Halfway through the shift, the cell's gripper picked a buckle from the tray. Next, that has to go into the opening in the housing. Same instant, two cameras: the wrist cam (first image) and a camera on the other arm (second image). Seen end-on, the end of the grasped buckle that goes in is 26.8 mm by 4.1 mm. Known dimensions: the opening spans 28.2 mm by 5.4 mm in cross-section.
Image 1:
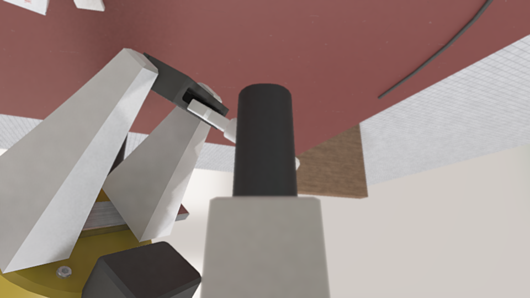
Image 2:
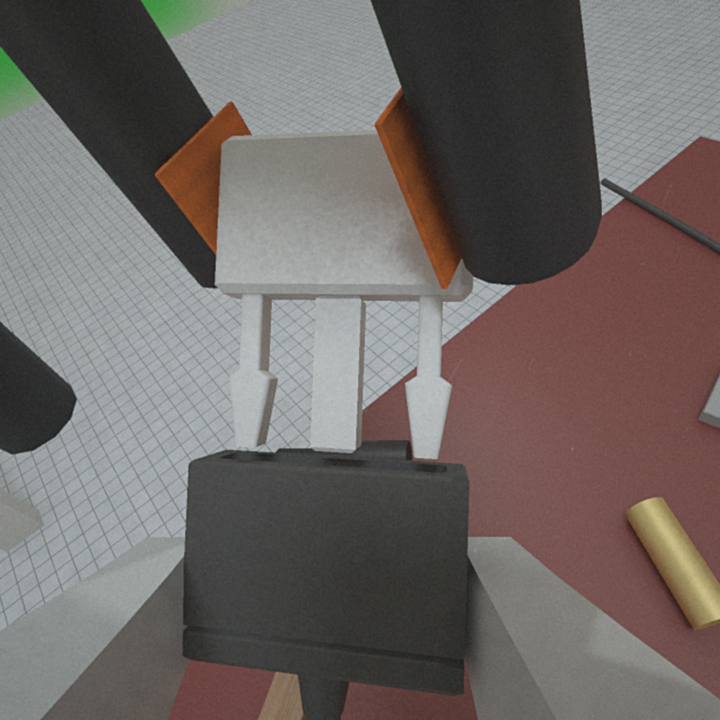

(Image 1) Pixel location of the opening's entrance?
(205,106)

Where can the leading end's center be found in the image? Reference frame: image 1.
(206,114)

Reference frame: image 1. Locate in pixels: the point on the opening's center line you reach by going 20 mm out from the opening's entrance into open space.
(245,130)

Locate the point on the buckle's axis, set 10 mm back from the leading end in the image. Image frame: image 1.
(226,126)

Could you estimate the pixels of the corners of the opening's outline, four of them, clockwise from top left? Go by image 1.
(189,85), (224,112), (217,123), (180,99)

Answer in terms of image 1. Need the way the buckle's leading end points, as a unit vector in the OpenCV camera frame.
[-0.80, -0.47, 0.37]

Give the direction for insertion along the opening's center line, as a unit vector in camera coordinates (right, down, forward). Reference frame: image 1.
[-0.80, -0.47, 0.37]

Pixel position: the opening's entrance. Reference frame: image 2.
(332,461)

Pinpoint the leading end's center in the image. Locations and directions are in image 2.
(336,450)

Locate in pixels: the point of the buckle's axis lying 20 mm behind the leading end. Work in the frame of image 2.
(342,284)

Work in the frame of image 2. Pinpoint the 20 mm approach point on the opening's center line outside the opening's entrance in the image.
(338,302)

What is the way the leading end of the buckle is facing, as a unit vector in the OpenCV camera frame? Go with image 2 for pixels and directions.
[-0.04, 1.00, -0.03]

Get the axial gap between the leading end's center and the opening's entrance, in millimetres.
2

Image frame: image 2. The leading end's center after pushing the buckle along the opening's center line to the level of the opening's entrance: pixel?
(335,465)

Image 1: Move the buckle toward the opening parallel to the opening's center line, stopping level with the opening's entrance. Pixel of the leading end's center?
(203,112)

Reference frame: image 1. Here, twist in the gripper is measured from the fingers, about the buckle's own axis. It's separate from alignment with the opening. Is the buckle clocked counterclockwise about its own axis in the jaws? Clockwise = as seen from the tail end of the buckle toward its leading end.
yes

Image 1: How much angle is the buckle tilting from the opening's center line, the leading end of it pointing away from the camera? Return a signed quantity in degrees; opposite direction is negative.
0

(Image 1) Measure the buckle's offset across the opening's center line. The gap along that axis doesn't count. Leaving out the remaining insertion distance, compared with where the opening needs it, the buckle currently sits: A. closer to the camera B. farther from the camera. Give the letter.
B

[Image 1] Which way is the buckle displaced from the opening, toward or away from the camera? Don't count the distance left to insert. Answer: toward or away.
away

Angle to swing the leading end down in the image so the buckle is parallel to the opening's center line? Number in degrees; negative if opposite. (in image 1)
0

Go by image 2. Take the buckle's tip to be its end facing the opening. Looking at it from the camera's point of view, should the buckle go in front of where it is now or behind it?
behind
